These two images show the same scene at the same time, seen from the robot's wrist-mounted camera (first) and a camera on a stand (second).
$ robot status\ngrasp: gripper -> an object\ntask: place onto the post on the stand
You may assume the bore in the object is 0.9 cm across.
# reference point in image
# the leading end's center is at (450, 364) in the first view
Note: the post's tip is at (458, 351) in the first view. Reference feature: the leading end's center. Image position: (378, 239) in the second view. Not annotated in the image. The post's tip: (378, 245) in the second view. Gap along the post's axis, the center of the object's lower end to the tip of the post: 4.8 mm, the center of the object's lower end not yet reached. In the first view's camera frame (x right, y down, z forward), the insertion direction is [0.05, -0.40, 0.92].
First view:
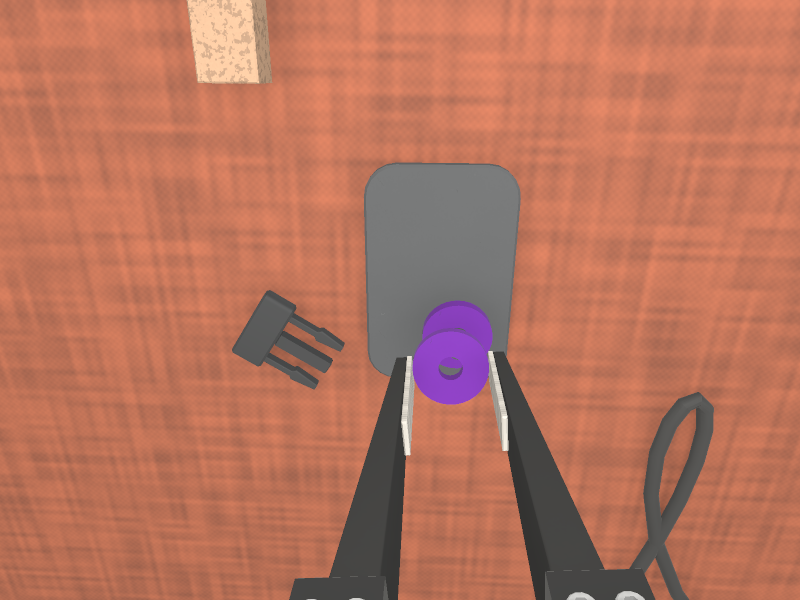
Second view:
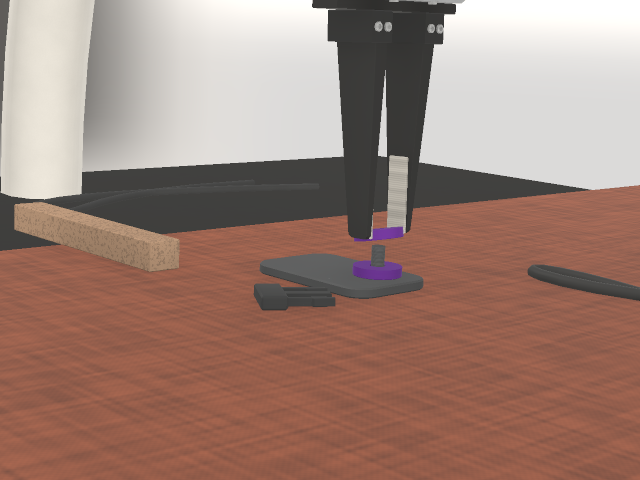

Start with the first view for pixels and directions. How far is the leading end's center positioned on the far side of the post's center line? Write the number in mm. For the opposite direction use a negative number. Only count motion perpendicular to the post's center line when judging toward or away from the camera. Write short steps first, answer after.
The first view: leading end at (450, 364), post at (458, 351)
The second view: leading end at (378, 239), post at (378, 245)
Let g be the gap along the axis, d the offset away from the first view's camera, and s the offset to the right in the first view
s ≈ -3.6 mm
In the first view it looks 4.6 mm out along the axis: 0.47 g + 0.88 d + 0.02 s = 4.6
In the second view it looks 3.9 mm out along the axis: 0.98 g - 0.11 d + 0.14 s = 3.9
Solving: g = 4.8 mm, d = 2.7 mm
So: 2.7

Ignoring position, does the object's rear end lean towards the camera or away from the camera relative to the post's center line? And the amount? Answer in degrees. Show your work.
If it were straight, the object would be seen about 29° from end-on
It's seen about 18° from end-on
Its rear end leans 29 - 18 = 11° towards the camera, so its leading end points away from the camera
So: Towards, 11°

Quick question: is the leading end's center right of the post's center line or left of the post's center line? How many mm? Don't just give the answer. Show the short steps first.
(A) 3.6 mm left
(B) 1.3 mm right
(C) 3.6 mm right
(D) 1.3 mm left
Leading end at (450, 364), post at (458, 351)
Gap along the axis ≈ 4.8 mm
Pushed straight on, it lands at (449, 357)
Its miss has a component of 9.4 px left
Scale that way ≈ 2.61 px/mm
Offset = 9.4 / 2.61 = 3.6 mm
So: A
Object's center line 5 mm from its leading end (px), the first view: (450, 368)
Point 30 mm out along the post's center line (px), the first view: (462, 393)
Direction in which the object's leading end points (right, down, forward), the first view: [0.05, -0.20, 0.98]
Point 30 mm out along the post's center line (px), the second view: (381, 193)
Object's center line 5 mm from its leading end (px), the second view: (378, 230)
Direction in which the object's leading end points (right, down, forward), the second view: [0.10, 0.99, 0.04]
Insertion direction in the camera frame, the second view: [-0.04, 0.98, 0.18]
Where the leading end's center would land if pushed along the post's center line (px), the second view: (378, 247)
